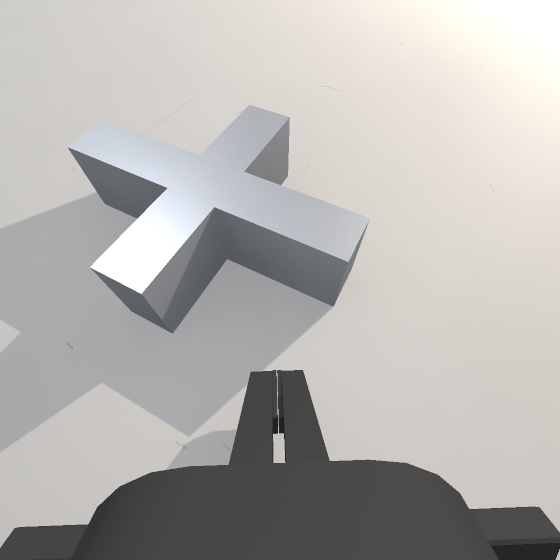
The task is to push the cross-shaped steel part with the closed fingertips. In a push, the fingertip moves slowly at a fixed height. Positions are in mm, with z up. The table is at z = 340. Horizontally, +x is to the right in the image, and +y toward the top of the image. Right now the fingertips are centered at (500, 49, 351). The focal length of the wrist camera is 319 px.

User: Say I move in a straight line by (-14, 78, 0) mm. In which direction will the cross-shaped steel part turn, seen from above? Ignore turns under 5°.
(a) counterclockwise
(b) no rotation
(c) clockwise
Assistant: a
